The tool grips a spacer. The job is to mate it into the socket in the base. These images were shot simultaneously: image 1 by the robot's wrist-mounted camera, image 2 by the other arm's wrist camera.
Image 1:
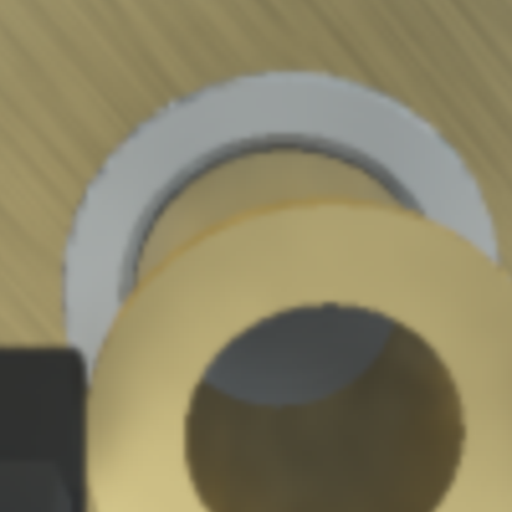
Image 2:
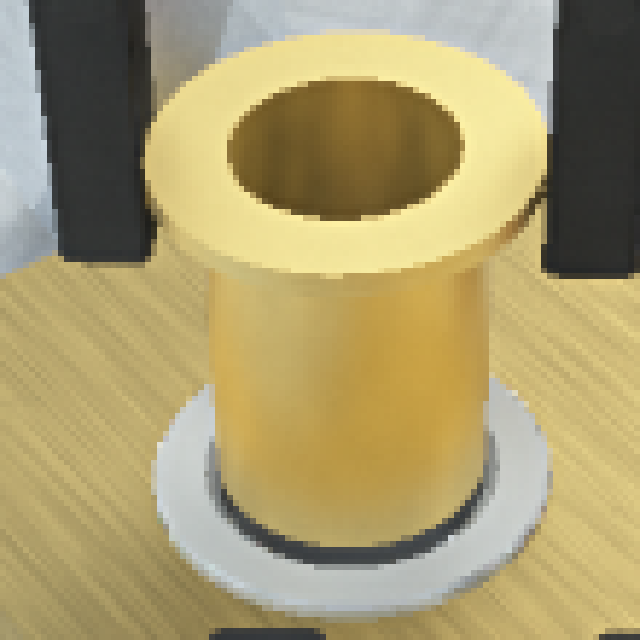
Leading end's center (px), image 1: (282, 295)
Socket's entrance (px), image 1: (280, 291)
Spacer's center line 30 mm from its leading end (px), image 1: (322, 432)
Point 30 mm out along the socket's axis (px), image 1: (321, 428)
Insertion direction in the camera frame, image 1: [0.01, -0.34, 0.94]
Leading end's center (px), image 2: (350, 453)
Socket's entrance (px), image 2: (351, 464)
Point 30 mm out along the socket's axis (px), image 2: (344, 169)
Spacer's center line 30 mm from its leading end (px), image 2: (345, 156)
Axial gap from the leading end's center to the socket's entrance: 1.3 mm
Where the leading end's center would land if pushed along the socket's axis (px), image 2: (351, 465)
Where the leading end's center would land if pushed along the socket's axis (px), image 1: (280, 290)
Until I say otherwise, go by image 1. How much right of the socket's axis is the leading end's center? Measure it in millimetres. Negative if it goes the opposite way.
0.0
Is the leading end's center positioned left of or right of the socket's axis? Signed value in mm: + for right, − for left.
0.0
